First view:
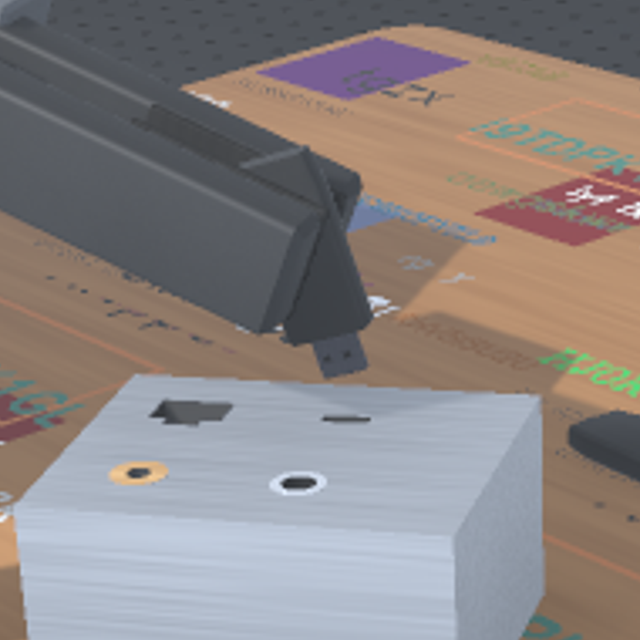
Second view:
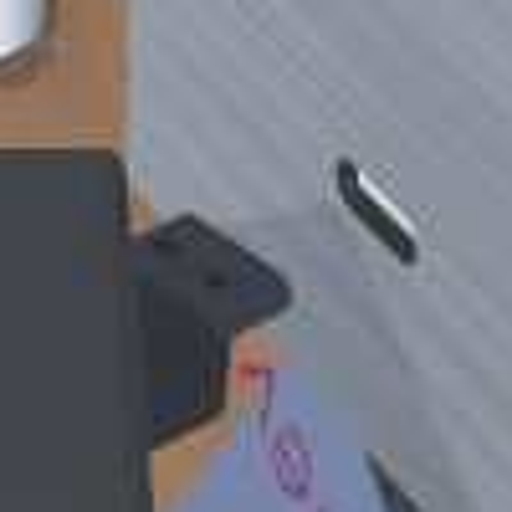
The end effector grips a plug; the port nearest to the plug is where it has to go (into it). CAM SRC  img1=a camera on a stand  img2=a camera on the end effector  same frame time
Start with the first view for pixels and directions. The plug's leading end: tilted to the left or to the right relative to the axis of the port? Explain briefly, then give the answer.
Leading end at (346, 372)
30 mm back along its center line: (284, 200)
If it were straight, that would be at (337, 193)
The difference has a component of 53.3 px to the left
At about 6.32 px/mm, that's 53.3 / 6.32 = 8.4 mm
Its rear end leans asin(8.4 / 30) = 16° that way, so its leading end points to the right
Answer: Right

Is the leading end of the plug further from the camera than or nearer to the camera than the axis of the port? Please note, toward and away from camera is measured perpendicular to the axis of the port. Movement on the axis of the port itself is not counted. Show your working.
The first view: leading end at (346, 372), port at (346, 419)
The second view: leading end at (237, 260), port at (375, 211)
Let g be the gap along the axis, d the offset away from the first view's camera, and s the offset to the right in the first view
s ≈ 0.5 mm
In the first view it looks 7.5 mm out along the axis: 0.93 g + 0.38 d = 7.5
In the second view it looks 0.8 mm across the axis (down is positive): 0.95 d - 0.31 s = 0.8
Solving: g = 7.7 mm, d = 1.0 mm
Answer: Further
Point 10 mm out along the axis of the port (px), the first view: (343, 361)
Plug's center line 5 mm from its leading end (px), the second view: (163, 295)
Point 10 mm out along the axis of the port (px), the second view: (198, 254)
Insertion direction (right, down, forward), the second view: [0.93, -0.24, 0.30]
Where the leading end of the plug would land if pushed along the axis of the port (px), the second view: (373, 227)
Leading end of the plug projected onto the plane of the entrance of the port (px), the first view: (348, 417)

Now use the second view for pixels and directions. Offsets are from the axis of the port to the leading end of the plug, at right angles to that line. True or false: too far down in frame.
True

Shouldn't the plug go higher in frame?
Yes
